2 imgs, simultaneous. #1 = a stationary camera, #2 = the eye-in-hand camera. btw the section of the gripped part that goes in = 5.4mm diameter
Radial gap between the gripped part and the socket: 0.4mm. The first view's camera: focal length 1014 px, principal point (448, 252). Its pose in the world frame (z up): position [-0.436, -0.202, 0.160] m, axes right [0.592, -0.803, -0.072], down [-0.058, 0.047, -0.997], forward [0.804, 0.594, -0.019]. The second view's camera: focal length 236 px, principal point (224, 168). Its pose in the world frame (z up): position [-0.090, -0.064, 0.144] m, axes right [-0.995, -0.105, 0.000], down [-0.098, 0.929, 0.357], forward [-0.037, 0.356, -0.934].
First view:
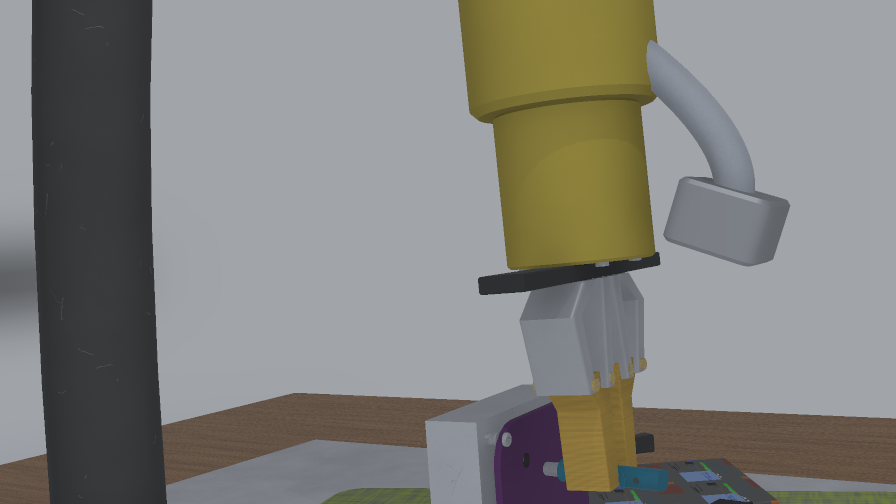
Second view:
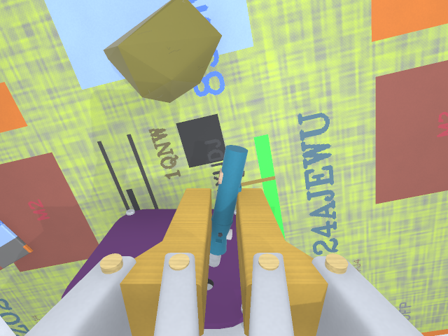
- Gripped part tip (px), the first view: (546, 468)
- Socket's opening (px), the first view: (526, 460)
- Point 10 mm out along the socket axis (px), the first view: (548, 461)
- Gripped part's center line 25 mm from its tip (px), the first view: (600, 474)
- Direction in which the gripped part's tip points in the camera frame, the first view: [-0.76, 0.06, 0.65]
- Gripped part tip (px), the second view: (213, 262)
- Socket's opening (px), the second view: (206, 284)
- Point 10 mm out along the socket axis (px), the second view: (205, 266)
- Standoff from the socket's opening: 10.2 mm
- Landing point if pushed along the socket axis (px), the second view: (213, 280)
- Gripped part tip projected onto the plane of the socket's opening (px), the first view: (523, 467)
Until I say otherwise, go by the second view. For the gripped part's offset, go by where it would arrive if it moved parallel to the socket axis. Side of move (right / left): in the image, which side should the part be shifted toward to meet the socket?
Left
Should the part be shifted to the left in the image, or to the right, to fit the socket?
It should be shifted to the left.
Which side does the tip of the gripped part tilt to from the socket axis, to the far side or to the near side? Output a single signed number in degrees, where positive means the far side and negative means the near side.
1.5
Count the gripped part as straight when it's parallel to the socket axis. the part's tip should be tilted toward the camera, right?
yes
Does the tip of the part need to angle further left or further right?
Further right
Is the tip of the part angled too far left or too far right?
Too far left
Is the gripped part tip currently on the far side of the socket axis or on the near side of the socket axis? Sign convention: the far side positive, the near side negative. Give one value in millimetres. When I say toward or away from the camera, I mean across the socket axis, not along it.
1.8
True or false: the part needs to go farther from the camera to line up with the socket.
False
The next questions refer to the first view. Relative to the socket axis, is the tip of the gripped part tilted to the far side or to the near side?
Far side
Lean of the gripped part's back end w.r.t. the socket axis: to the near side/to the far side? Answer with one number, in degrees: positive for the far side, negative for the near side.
-10.0
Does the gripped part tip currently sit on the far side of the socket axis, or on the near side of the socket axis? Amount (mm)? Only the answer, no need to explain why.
2.4 mm to the near side
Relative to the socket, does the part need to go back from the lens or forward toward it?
Back from the lens, 2.4 mm.
